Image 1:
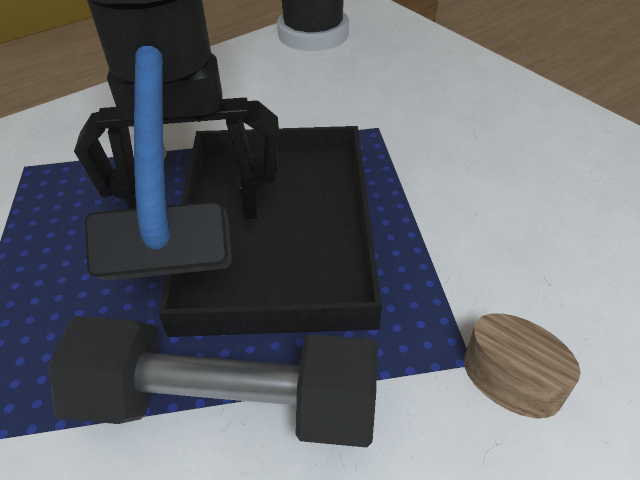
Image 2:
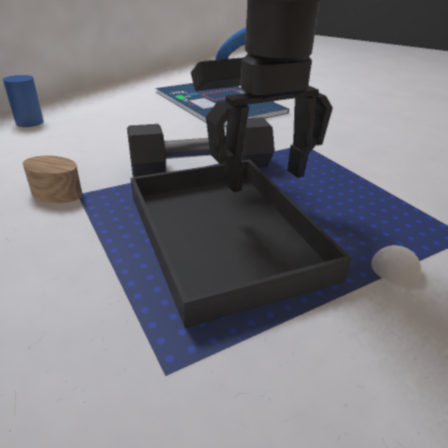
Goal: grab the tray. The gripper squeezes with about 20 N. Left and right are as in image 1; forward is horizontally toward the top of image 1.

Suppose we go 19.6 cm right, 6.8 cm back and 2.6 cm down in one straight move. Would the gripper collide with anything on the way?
Yes.
